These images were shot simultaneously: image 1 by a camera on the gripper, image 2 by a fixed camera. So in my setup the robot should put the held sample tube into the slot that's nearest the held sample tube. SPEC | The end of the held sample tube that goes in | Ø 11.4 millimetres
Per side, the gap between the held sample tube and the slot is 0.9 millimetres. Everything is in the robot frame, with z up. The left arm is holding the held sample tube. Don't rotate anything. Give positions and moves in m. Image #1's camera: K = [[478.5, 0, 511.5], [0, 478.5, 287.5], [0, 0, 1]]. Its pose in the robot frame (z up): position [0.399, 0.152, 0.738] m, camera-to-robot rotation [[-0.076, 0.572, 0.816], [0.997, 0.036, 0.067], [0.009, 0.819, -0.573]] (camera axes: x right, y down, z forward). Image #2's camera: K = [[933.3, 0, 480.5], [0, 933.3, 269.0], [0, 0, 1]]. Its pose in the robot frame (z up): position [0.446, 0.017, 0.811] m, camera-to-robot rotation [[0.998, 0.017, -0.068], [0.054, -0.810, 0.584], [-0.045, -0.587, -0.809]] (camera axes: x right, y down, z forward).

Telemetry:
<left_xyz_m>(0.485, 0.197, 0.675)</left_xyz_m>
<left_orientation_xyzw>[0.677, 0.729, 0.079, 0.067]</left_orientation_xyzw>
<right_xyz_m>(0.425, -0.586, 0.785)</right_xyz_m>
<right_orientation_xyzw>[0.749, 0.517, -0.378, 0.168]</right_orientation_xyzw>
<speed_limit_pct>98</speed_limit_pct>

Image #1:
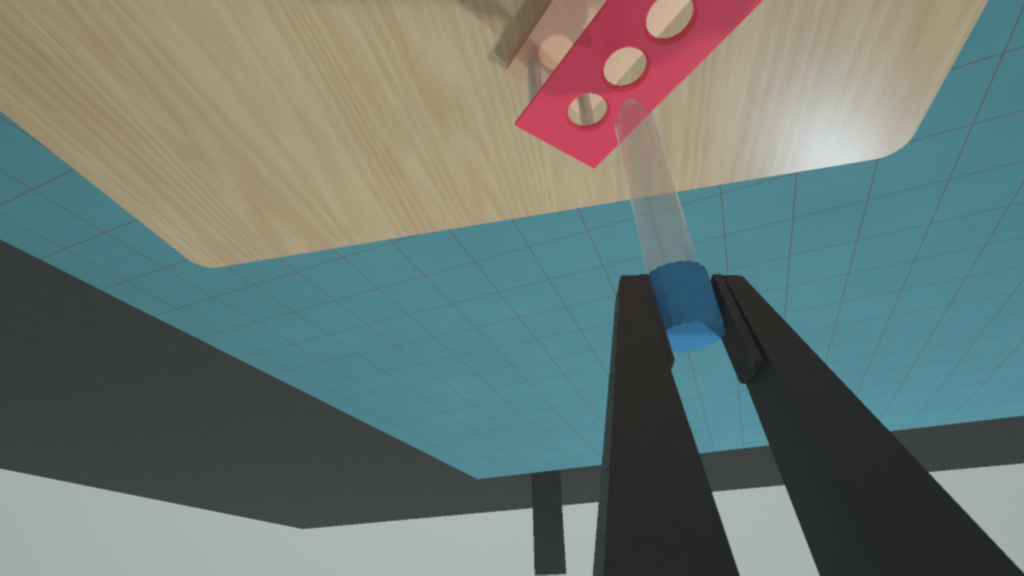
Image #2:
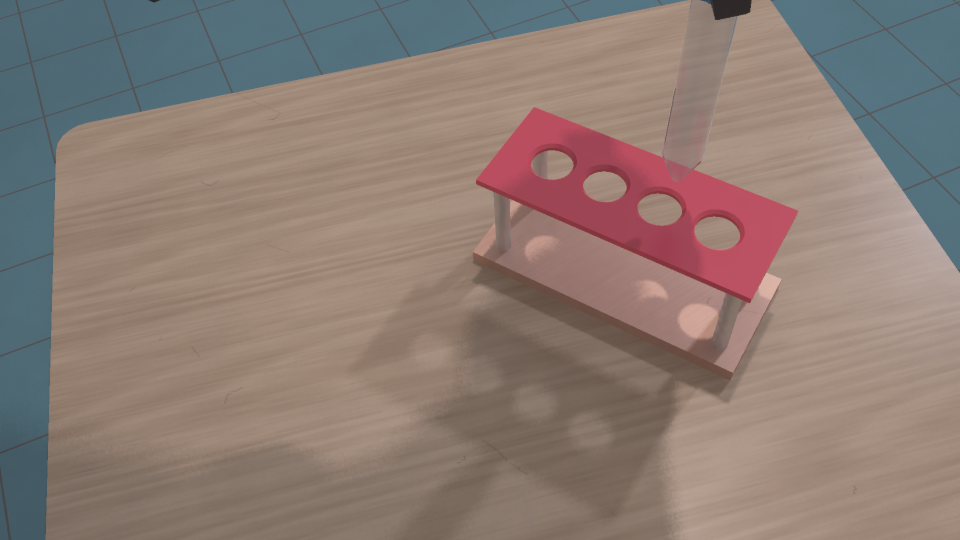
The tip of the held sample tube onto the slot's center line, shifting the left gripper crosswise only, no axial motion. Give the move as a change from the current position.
(-0.003, 0.000, 0.000)

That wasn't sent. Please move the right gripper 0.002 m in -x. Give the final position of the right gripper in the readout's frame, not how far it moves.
(0.423, -0.586, 0.785)
